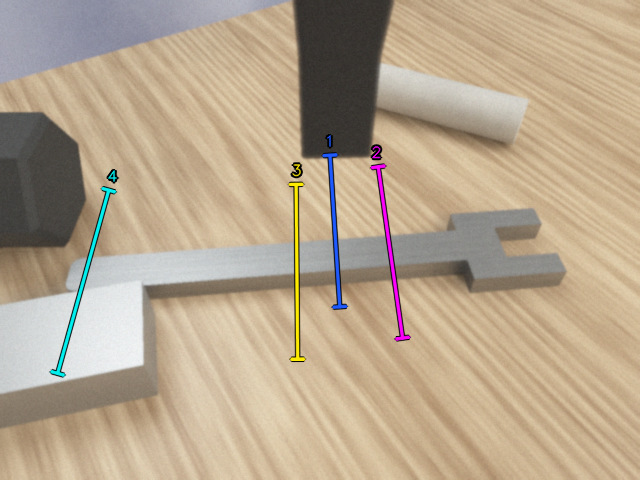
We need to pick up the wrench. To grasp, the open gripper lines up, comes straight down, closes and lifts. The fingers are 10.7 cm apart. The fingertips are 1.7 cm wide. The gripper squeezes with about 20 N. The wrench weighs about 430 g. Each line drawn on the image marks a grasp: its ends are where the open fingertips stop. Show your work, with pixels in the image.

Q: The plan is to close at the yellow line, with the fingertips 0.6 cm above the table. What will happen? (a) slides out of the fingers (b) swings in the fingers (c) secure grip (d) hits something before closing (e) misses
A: Open fingertips: (296, 184) and (297, 359)
Way in: clear.
The fingers overlap it by 0.5 cm from their tips.
Width at the pads: 1.9 cm
Once gripped, the pads press on it head-on.
Weight: about 430 g
Center of mass: (338, 261), 2.0 cm horizontally from the middle of where it's gripped
The pads can hold that.
Answer: c
